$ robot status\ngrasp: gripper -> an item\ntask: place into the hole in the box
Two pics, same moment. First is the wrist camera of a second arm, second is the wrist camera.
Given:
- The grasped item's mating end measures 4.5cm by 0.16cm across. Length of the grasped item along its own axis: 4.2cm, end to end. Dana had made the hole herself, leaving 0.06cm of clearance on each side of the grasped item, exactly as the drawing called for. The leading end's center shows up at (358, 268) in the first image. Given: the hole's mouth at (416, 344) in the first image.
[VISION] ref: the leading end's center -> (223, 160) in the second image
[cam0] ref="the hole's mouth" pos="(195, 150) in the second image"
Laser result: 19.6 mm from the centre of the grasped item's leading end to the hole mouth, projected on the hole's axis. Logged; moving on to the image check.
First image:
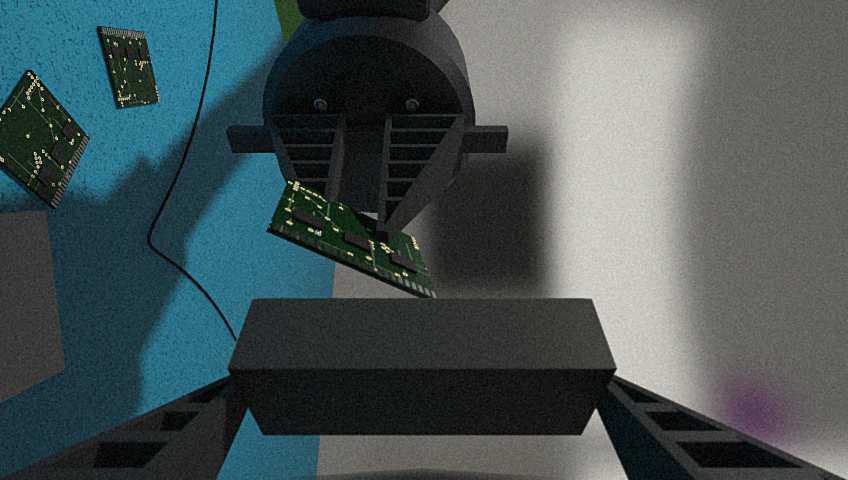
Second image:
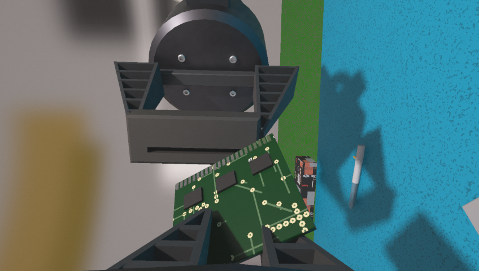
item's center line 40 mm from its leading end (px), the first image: (354, 213)
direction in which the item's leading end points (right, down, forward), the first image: [0.16, 0.39, -0.91]
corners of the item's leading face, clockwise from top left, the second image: (176, 183), (271, 133), (272, 135), (178, 185)
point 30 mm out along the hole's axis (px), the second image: (182, 177)
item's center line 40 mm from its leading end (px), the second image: (237, 255)
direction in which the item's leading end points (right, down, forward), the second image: [-0.15, -0.58, 0.80]
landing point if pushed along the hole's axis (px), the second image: (225, 145)
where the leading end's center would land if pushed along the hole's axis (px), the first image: (348, 336)
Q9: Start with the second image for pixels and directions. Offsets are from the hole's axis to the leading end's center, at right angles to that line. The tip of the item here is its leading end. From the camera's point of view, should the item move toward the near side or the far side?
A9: Toward the far side.
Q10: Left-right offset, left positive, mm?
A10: -13 mm
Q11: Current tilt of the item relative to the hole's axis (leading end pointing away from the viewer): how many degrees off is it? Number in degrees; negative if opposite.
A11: -16
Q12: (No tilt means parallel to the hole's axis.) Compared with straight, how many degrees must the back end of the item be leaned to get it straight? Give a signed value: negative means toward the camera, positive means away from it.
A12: -16°
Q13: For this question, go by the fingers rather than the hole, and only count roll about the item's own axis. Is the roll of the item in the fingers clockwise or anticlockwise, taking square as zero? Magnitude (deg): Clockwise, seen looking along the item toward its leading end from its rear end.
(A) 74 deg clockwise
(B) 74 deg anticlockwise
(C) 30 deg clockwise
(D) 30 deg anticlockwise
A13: D
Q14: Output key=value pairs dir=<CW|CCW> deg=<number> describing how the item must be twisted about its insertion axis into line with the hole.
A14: dir=CW deg=32
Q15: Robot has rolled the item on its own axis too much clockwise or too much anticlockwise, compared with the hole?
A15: anticlockwise
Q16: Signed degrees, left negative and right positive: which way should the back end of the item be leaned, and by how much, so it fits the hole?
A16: -15°
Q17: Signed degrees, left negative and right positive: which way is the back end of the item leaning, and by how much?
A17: +15°
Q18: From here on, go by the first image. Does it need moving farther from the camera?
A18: Yes.
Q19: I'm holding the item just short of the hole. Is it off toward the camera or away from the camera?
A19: It's off toward the camera.
